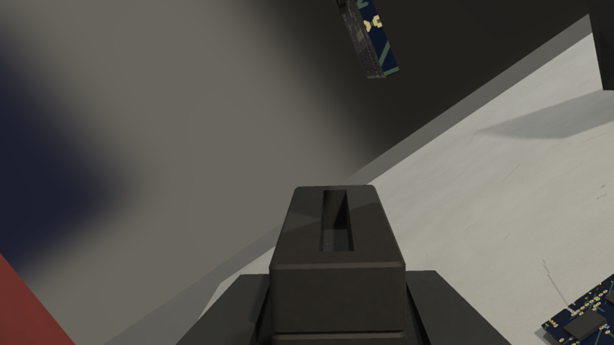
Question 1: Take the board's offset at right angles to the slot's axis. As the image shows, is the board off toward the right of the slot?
Yes
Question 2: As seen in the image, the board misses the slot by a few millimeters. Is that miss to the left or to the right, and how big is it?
To the right, 6.4 mm
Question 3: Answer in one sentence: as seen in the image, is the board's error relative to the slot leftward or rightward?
Its error is rightward.
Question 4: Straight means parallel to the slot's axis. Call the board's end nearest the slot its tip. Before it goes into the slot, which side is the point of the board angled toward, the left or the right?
It's angled toward the right.
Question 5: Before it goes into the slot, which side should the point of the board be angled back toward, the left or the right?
It should be angled back toward the left.
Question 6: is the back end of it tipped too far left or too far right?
left
